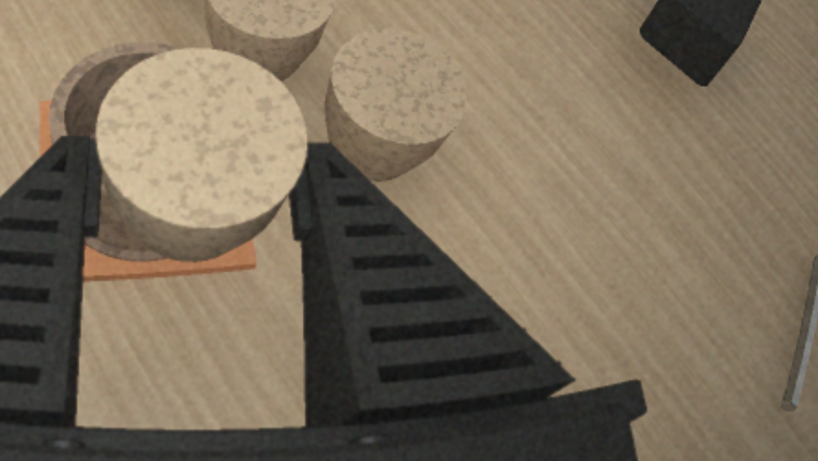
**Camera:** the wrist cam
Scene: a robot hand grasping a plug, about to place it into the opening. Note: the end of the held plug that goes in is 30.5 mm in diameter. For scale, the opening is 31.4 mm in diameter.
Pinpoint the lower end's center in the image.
(189, 203)

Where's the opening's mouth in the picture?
(142, 114)

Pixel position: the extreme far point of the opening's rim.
(148, 53)

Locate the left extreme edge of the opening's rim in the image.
(65, 107)

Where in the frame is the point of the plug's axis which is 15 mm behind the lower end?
(197, 162)

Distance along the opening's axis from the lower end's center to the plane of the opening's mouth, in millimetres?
3.8 mm

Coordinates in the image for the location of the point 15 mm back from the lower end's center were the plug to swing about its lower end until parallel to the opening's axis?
(195, 161)

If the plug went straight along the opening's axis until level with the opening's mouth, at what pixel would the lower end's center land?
(188, 212)

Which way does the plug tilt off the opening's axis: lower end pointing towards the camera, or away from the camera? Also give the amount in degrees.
away, 1°

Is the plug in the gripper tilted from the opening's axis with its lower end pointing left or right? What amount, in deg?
left, 1°

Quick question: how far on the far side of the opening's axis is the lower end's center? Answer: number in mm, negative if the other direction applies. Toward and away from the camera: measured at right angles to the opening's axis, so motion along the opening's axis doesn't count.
-21.0
